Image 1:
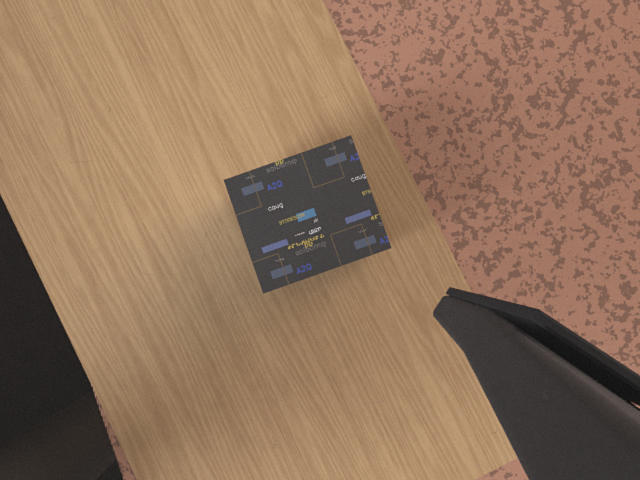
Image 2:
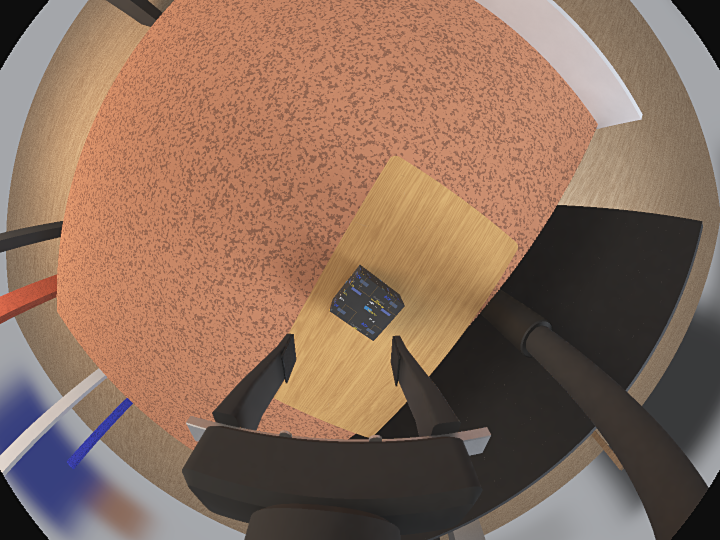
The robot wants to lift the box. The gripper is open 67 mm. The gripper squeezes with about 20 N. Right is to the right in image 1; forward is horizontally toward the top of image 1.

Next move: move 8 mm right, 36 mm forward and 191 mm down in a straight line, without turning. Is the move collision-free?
Yes
